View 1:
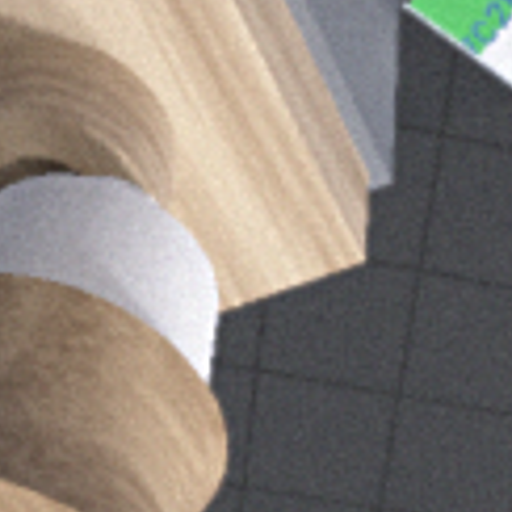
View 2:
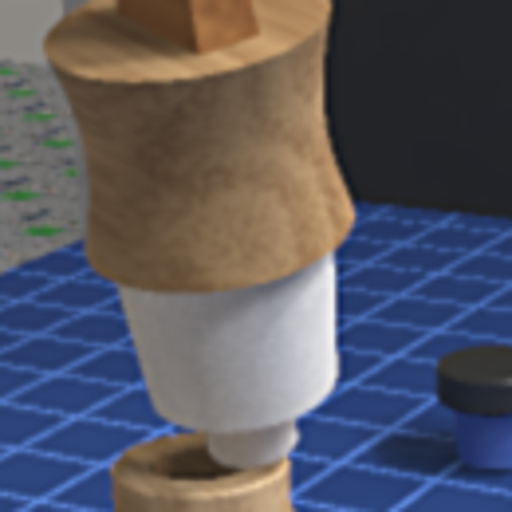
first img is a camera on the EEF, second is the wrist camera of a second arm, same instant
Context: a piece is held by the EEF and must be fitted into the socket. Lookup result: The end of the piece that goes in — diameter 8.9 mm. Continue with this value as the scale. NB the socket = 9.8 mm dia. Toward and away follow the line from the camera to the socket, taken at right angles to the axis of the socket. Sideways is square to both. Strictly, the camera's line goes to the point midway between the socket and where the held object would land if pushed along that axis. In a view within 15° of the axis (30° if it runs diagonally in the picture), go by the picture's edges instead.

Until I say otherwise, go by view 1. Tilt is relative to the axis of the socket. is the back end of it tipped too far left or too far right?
left

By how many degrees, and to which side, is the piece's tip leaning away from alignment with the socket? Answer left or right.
3 degrees, right

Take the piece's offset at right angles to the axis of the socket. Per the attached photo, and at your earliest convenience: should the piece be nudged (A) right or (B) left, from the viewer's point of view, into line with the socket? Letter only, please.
B

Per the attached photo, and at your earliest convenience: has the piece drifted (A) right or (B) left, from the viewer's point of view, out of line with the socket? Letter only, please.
A

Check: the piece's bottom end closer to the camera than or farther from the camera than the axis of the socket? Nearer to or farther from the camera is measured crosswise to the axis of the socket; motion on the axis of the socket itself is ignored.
closer

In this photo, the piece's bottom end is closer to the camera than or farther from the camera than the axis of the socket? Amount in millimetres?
closer, 2 mm

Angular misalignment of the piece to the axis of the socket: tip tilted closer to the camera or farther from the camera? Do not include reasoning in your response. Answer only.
closer
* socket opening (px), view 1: (44, 221)
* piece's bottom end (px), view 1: (114, 223)
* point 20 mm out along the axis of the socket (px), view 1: (6, 350)
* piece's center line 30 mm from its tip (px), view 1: (24, 485)
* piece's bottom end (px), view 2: (253, 445)
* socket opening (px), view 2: (199, 461)
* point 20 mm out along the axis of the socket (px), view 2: (187, 261)
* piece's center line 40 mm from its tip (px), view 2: (190, 49)
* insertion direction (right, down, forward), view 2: [0.03, 0.88, 0.48]
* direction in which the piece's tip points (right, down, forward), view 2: [0.12, 0.77, 0.63]
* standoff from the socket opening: 1 mm
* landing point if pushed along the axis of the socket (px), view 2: (253, 454)
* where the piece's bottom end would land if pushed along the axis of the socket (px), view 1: (116, 217)

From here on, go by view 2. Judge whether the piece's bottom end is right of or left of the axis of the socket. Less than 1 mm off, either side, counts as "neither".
right

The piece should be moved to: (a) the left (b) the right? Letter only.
a
